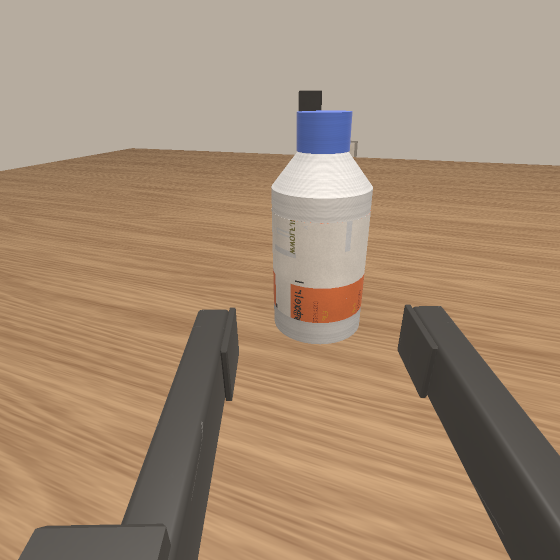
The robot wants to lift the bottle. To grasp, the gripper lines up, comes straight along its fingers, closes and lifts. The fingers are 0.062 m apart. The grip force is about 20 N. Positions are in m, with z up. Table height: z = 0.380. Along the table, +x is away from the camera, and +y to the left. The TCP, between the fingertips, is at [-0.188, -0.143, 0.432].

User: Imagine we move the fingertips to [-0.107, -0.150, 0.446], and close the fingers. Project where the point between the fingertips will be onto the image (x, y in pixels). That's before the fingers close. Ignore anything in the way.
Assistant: [318, 224]

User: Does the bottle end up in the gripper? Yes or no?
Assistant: Yes
